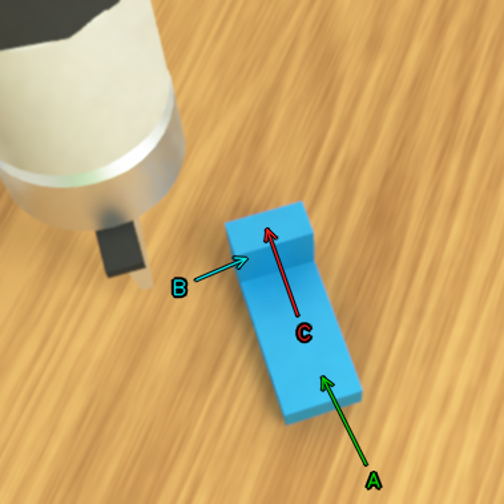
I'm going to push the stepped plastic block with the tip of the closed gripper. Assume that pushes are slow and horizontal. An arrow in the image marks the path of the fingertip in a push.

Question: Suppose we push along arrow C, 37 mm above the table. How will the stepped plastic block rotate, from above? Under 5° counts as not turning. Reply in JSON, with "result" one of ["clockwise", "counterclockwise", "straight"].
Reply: {"result": "straight"}
